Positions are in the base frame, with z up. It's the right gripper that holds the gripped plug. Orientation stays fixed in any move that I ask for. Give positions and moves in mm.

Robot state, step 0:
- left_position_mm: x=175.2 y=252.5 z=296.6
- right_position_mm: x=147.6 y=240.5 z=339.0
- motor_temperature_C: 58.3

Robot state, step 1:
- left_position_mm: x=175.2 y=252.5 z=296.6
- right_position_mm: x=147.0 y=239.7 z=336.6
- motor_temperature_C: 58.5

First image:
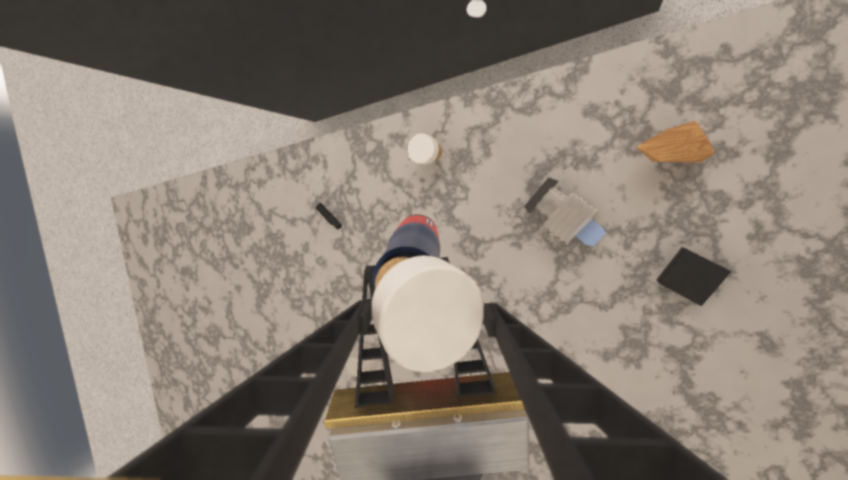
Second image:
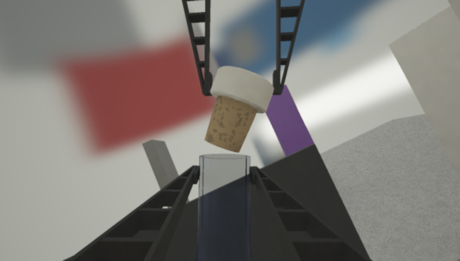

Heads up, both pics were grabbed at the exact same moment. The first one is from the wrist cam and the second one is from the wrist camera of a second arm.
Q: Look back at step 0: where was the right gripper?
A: x=147.6 y=240.5 z=339.0
